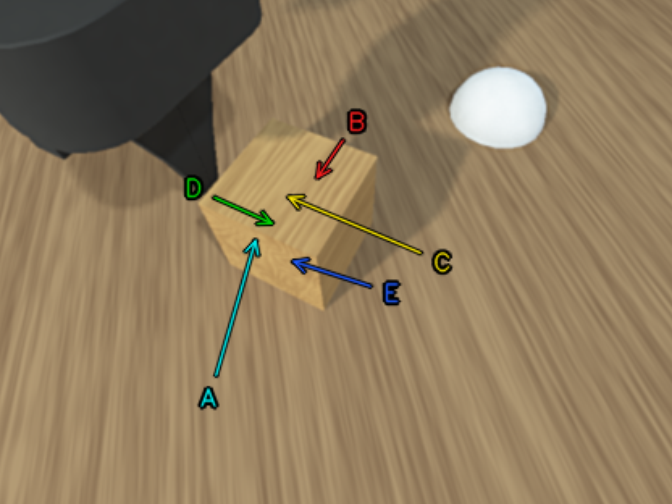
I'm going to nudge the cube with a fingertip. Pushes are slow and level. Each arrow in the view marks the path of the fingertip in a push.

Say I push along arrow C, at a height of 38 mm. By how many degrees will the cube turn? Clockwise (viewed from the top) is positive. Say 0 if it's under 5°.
0
